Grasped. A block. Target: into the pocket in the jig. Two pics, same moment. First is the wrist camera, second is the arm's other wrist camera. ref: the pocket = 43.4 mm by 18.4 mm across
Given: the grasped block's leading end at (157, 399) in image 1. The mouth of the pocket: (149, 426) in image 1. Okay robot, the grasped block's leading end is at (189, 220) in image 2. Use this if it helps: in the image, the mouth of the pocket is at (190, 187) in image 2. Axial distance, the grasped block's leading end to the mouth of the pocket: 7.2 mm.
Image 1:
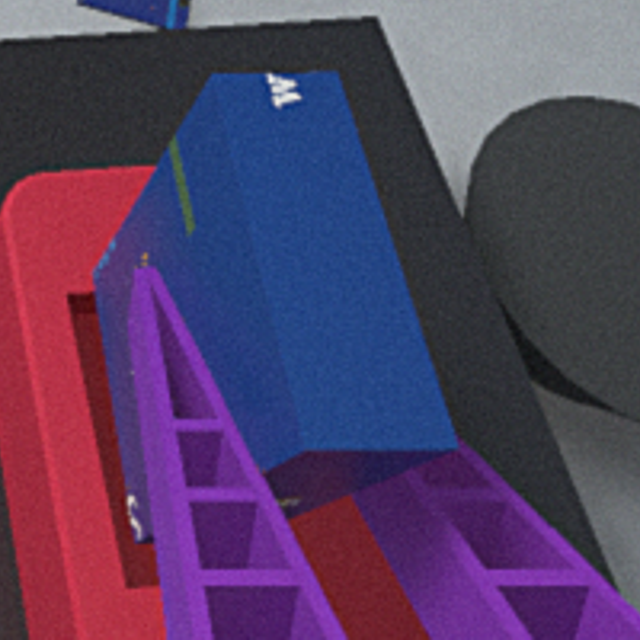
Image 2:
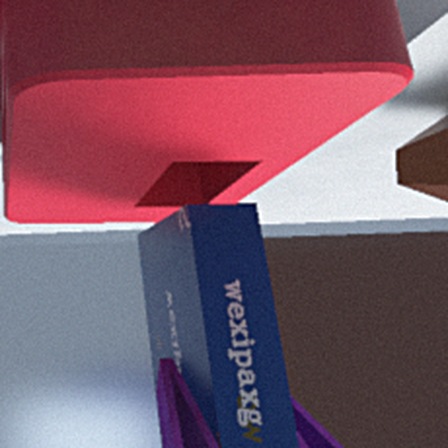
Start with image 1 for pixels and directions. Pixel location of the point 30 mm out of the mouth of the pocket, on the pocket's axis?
(205, 389)
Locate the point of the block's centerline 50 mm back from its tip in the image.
(252, 309)
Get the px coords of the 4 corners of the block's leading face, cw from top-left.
(91, 273), (177, 272), (233, 543), (134, 543)
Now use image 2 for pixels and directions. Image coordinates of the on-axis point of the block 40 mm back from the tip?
(216, 404)
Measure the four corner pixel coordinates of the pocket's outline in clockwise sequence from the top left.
(172, 161), (264, 160), (204, 206), (133, 207)
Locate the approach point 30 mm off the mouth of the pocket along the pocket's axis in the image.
(206, 320)
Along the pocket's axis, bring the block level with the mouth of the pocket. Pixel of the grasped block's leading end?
(186, 190)
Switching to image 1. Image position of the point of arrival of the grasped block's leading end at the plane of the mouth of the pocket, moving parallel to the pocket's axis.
(145, 407)
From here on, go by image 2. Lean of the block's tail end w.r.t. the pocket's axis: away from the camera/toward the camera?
away
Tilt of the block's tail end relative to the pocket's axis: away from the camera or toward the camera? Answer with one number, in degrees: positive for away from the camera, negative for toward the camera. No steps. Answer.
2
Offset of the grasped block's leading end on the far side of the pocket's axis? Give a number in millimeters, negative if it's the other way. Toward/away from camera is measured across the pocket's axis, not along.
2.7
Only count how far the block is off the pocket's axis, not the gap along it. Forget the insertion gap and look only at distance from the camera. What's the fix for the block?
Move it toward the camera.
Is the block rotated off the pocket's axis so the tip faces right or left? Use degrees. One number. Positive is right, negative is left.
-1
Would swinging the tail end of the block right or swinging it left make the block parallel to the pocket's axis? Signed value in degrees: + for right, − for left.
-1
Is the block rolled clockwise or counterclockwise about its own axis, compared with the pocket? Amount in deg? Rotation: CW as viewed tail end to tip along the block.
clockwise, 4°
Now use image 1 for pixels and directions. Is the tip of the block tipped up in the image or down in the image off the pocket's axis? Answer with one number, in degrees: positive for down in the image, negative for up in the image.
1
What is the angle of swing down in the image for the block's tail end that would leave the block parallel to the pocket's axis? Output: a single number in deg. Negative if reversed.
1
